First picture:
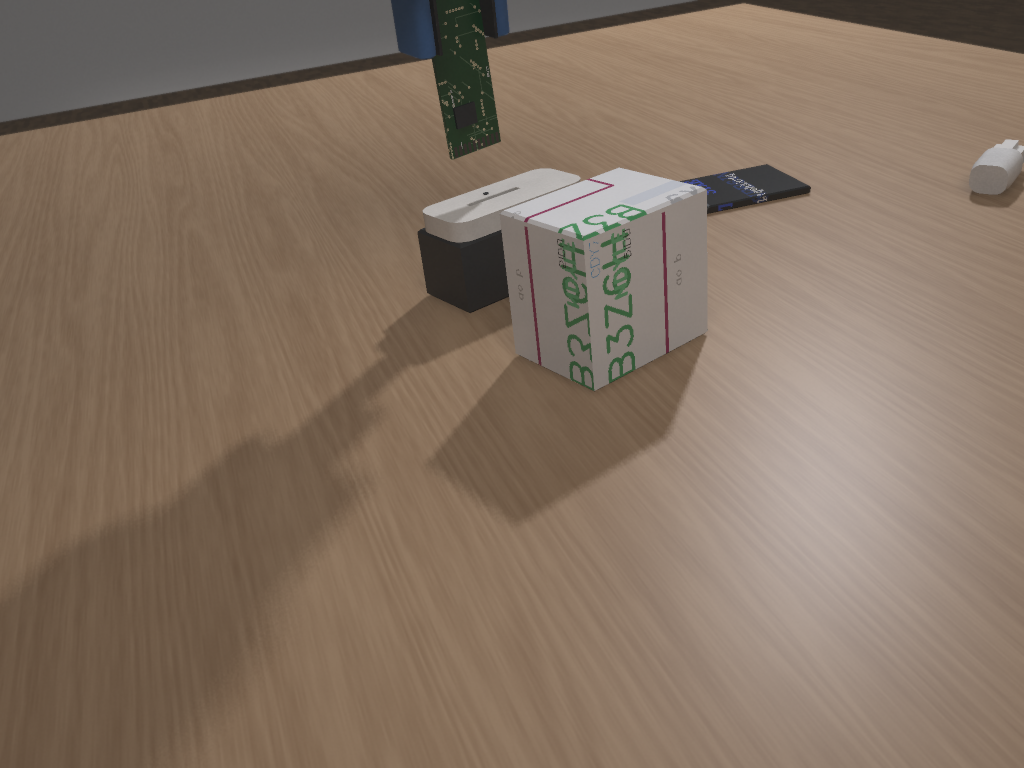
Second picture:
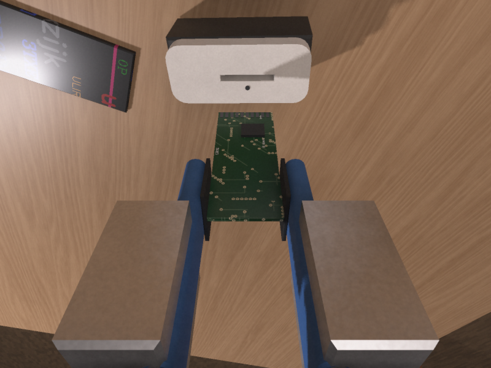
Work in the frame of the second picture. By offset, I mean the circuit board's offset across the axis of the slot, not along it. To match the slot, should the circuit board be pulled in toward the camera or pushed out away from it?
Pulled in
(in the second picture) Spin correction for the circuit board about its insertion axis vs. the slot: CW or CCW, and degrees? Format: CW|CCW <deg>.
CCW 2
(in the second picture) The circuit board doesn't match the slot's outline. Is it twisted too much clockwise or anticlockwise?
clockwise
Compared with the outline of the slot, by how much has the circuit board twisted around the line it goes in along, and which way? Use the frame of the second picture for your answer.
Clockwise, 2°.
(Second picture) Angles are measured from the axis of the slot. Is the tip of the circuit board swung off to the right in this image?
No.
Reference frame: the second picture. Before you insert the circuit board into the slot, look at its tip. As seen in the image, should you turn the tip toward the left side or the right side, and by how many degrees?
The right side, 3 degrees
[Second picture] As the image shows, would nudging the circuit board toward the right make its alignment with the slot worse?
Yes
